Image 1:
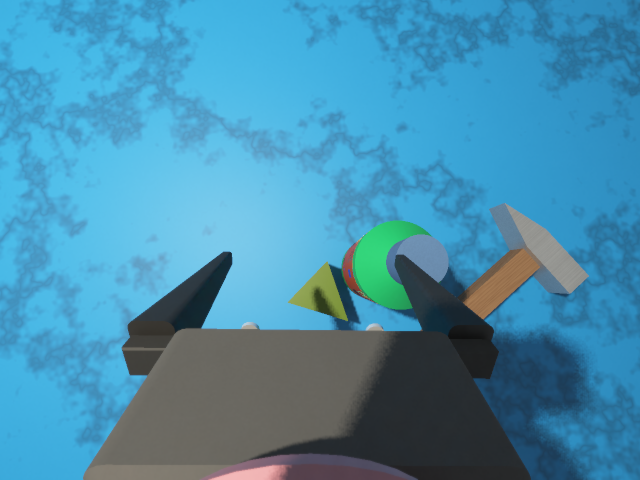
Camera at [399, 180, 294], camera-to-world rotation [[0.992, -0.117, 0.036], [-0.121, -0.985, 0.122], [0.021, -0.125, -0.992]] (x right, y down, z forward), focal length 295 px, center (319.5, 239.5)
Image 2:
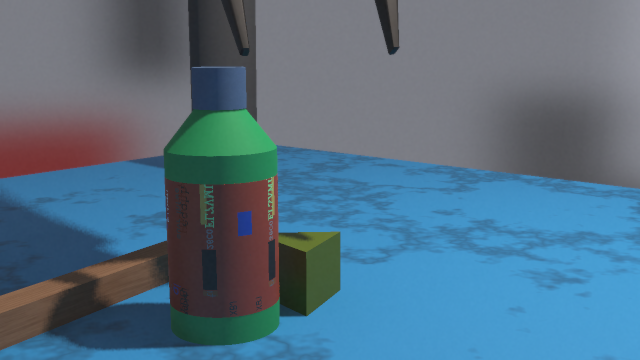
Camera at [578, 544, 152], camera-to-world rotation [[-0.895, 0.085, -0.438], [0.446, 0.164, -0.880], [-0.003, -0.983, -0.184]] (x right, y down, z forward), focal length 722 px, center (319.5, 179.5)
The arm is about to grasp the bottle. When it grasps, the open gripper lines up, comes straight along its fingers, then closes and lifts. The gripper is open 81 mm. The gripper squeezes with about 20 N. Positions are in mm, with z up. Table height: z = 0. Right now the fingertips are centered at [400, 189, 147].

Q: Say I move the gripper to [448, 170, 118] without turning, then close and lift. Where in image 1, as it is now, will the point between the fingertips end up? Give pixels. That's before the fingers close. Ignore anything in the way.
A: [397, 284]

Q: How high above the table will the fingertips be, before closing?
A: 118 mm

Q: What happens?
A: A finger catches its edge, and pushes it aside.
